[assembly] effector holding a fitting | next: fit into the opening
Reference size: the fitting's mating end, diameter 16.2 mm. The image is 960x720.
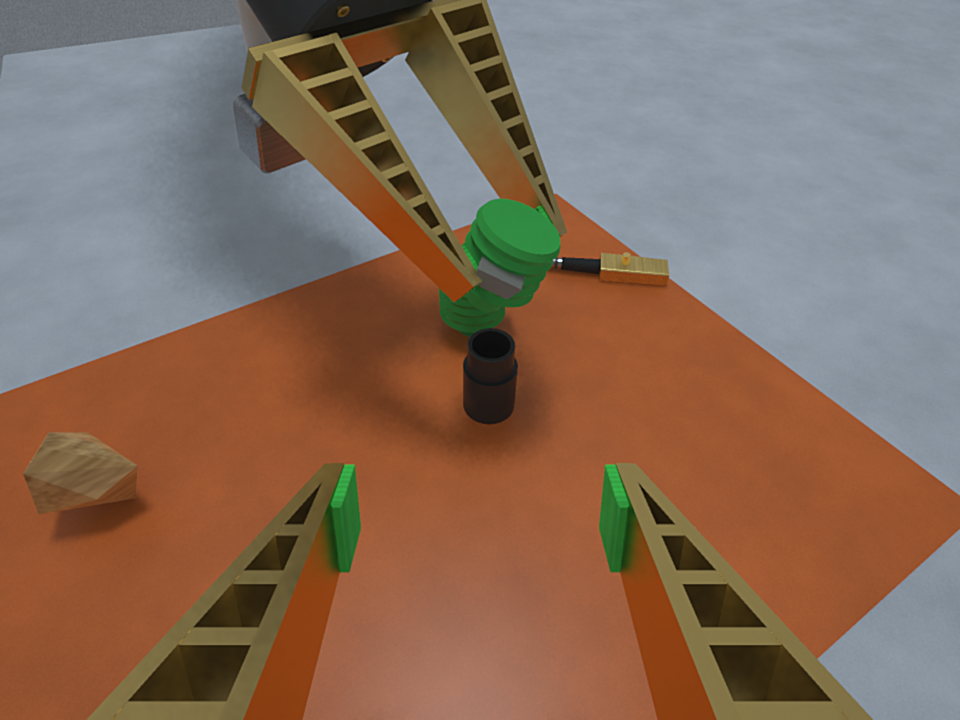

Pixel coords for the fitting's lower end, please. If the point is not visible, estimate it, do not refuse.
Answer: [483, 299]
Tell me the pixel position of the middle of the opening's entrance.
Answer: [491, 344]
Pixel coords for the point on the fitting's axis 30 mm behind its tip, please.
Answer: [511, 244]
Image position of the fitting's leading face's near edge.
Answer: [482, 310]
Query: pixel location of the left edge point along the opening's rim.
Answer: [471, 343]
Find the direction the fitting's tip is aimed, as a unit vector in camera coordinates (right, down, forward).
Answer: [-0.37, 0.65, 0.67]
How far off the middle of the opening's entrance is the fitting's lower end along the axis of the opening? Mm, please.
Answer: 22 mm
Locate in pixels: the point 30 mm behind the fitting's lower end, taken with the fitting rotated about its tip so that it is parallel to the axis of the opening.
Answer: [484, 240]
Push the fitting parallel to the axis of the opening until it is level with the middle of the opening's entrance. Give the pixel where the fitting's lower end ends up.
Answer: [482, 336]
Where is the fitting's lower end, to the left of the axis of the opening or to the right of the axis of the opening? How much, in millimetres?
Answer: left, 4 mm
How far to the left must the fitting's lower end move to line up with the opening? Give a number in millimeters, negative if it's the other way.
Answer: -4
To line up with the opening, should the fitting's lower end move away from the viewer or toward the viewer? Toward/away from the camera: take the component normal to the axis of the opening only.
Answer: toward
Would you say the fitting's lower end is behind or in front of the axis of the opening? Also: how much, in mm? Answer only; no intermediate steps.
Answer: behind, 4 mm
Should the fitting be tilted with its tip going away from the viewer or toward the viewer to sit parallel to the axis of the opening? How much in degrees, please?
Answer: away, 1.4°
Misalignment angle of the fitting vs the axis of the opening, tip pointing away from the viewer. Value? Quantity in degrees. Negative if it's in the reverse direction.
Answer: -1.4
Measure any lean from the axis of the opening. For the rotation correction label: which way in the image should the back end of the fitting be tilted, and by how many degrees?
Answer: Left, 20.9°
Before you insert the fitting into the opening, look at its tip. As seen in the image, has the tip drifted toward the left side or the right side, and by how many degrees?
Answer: The left side, 20.9 degrees
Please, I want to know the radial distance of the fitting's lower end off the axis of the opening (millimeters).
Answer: 6 mm
